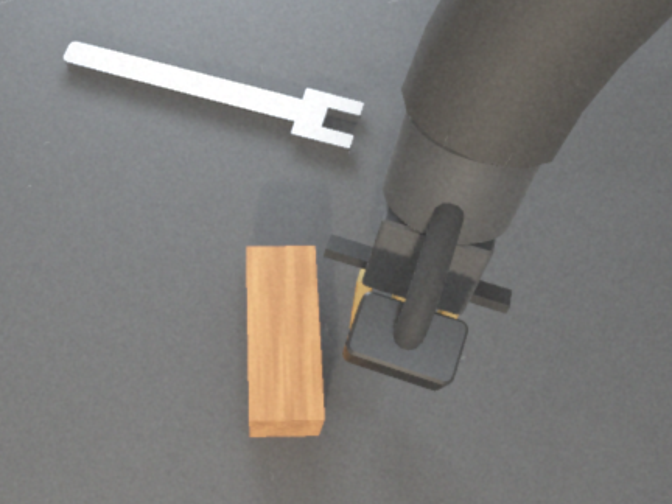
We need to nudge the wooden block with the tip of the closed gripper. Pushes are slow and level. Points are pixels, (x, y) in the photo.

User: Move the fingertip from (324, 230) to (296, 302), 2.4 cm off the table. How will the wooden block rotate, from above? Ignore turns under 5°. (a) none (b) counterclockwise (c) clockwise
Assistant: a

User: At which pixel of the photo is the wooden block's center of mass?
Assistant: (282, 341)

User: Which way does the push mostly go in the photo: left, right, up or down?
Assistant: down
